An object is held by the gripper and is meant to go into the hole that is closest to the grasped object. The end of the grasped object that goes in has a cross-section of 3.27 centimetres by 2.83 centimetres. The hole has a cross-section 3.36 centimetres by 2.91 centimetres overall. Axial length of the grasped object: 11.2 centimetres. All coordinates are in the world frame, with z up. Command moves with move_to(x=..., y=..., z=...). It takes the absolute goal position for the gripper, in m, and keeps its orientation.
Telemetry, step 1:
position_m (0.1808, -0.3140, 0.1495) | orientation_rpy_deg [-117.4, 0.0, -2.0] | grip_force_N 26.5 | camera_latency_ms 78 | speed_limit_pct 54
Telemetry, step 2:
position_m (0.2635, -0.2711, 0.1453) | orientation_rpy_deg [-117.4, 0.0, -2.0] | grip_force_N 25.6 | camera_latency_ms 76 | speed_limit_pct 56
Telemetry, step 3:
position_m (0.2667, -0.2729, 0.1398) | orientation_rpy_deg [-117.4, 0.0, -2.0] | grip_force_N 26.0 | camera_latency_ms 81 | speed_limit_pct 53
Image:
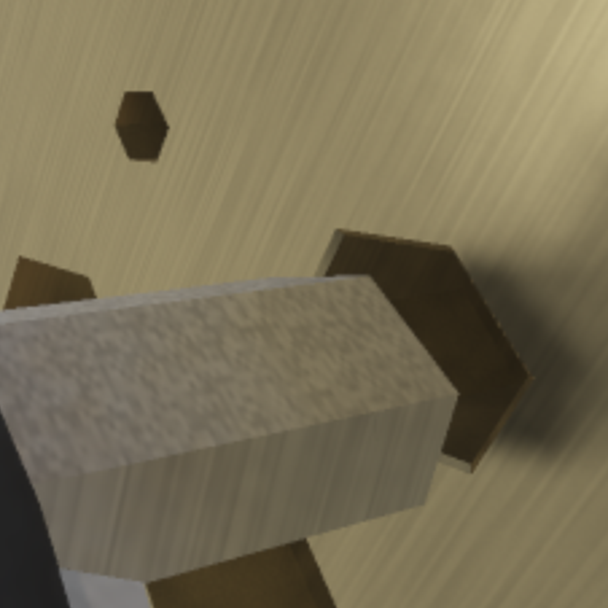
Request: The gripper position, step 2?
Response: (0.2635, -0.2711, 0.1453)
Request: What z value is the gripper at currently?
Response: 0.1398 m
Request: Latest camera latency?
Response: 81 ms
